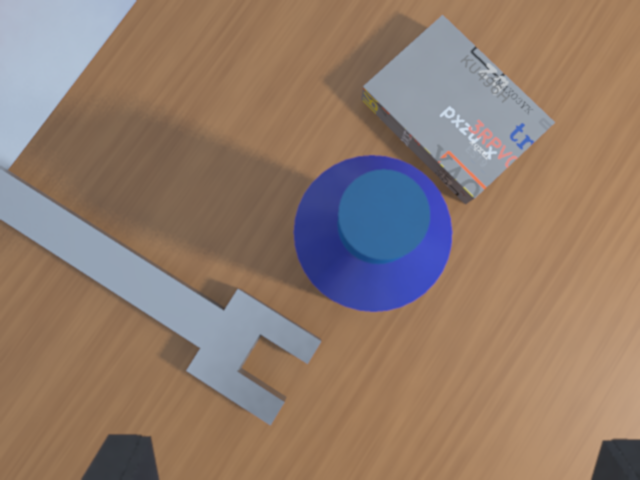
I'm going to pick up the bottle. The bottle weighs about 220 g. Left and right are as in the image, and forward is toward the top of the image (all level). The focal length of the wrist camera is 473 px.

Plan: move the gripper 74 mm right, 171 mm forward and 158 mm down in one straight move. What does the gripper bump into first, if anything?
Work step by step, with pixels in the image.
Path of the gripper's tip: (372, 465) to (468, 76)
Height above the table: 159 mm to 1 mm
After 96 mm, a finger hits the bottle at (300, 242).
Answer: The bottle
